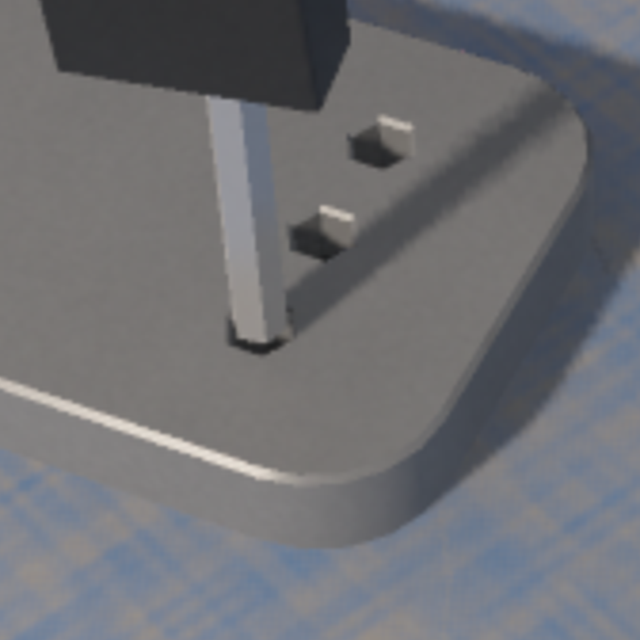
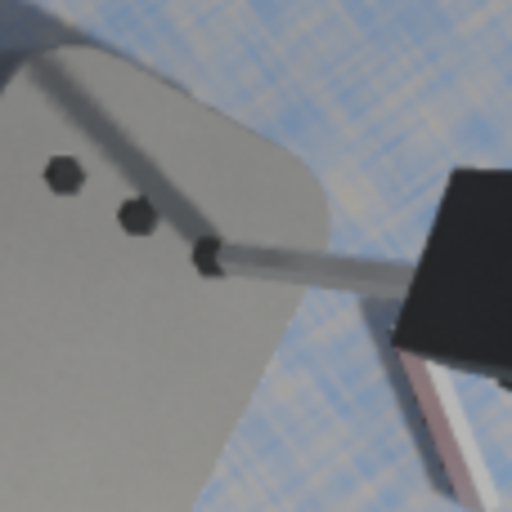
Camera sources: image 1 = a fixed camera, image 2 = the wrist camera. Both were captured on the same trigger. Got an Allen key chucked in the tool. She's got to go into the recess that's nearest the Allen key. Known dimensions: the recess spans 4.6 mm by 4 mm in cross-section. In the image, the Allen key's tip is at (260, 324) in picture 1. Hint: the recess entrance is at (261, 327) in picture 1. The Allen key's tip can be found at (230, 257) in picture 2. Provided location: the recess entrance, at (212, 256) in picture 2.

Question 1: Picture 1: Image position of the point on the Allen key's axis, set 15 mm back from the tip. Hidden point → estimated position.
(242, 165)
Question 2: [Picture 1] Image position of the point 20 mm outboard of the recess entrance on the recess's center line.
(237, 112)
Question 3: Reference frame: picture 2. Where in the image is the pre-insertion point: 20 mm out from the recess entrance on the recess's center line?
(382, 278)
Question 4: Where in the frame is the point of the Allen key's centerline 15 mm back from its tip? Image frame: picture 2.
(356, 273)
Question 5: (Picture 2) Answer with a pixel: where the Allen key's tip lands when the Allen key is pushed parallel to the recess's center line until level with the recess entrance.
(221, 256)
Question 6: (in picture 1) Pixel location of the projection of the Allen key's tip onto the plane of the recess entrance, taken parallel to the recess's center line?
(262, 337)
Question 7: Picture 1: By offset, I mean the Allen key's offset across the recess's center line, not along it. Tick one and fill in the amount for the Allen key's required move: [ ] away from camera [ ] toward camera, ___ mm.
Away from camera, 1 mm
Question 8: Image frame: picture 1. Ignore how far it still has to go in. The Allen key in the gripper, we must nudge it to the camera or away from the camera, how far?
Away from the camera, 1 mm.
